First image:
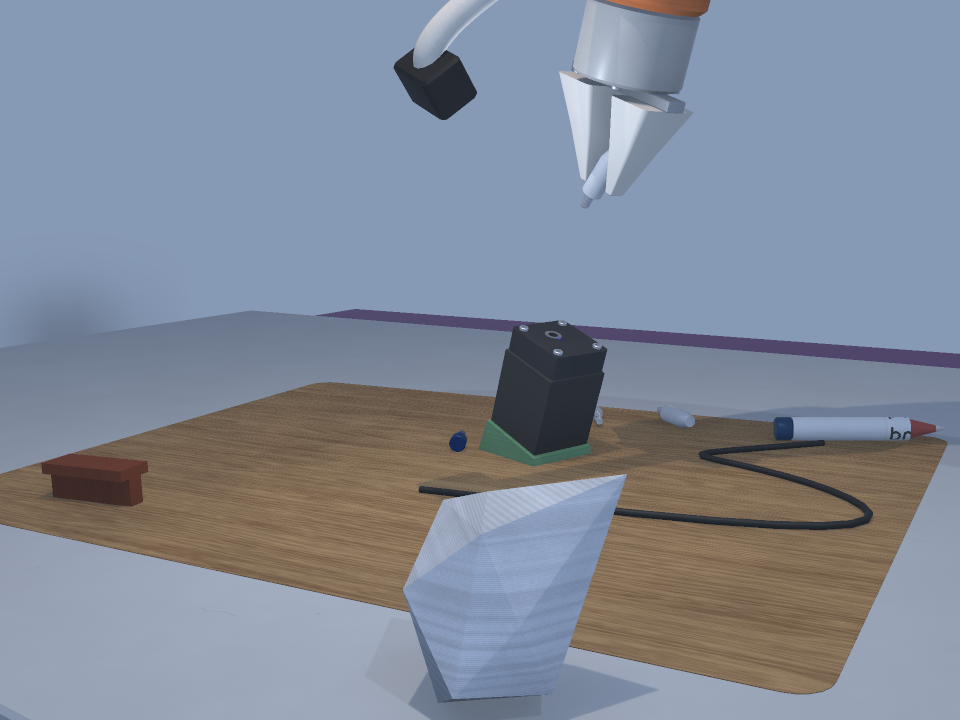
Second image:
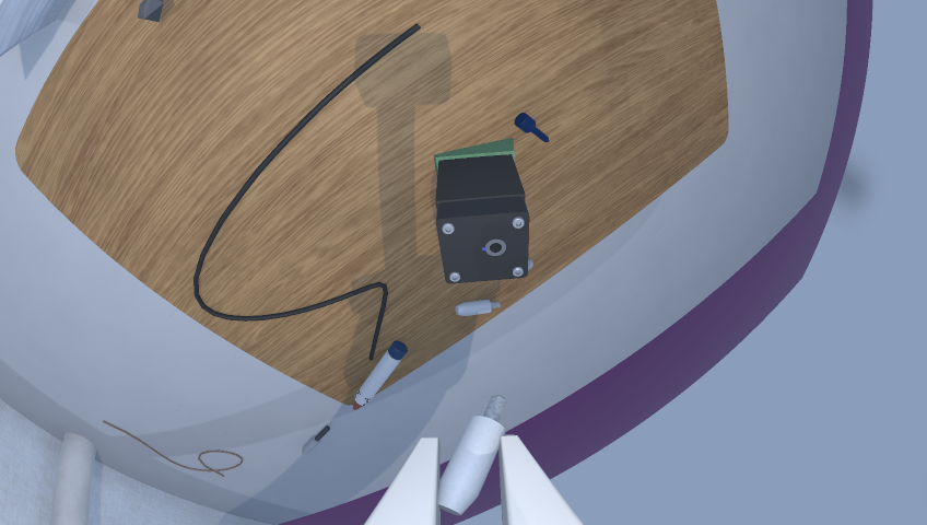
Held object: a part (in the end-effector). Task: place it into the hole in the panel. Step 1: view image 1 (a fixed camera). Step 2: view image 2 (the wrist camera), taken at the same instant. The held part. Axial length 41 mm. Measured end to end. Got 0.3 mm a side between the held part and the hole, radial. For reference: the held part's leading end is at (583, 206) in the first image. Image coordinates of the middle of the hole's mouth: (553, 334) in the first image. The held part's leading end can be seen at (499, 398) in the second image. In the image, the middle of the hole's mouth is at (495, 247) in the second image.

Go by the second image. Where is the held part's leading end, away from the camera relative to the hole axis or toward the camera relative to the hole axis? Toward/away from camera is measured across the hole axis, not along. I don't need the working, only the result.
toward
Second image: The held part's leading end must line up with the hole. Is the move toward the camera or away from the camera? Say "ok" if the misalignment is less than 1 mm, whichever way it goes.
away
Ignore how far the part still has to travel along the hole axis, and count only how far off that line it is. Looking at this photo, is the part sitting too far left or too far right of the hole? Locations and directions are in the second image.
It's sitting too far left.
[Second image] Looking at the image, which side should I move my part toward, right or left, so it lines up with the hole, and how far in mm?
Right, 5.5 mm
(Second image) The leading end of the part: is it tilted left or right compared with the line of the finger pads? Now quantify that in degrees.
right, 24 degrees
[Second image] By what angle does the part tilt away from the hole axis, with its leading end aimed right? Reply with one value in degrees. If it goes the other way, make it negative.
24
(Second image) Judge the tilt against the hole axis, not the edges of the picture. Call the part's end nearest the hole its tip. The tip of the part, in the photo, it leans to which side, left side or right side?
right
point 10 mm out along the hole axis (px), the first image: (556, 320)
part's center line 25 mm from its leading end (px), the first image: (603, 173)
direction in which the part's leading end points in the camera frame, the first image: [-0.37, 0.62, 0.69]
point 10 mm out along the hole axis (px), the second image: (497, 260)
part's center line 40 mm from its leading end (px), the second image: (449, 507)
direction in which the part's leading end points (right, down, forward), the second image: [0.40, -0.60, 0.70]
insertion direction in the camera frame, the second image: [-0.02, -0.65, 0.76]
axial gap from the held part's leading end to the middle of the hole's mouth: 85.3 mm
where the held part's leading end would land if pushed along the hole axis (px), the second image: (483, 241)
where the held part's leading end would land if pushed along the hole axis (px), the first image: (553, 339)
